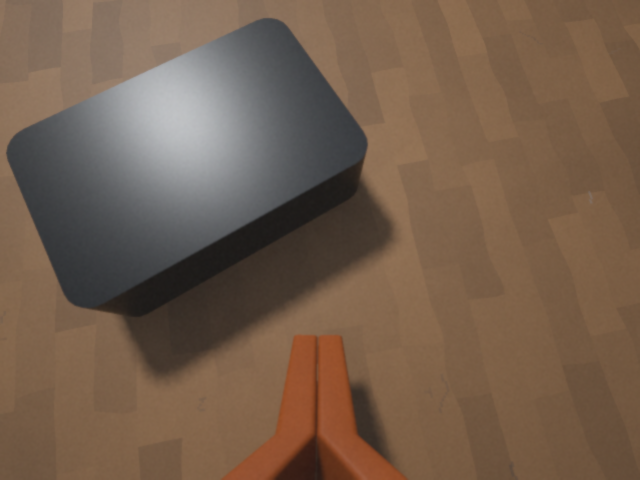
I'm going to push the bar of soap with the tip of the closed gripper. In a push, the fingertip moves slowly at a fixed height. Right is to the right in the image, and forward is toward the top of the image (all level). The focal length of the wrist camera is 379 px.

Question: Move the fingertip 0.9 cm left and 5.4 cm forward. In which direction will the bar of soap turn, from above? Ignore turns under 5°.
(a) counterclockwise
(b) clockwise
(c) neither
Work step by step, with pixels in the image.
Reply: The push goes from (317, 363) to (289, 179).
In the image, it goes mostly up.
The center of mass is at (202, 167). Projected to the push's height, it's at (204, 171).
The push's line passes right of the center of mass.
Pushing up, right of the center of mass, turns it counterclockwise.
Answer: a

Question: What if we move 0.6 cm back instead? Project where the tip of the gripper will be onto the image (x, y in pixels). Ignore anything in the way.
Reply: (317, 388)
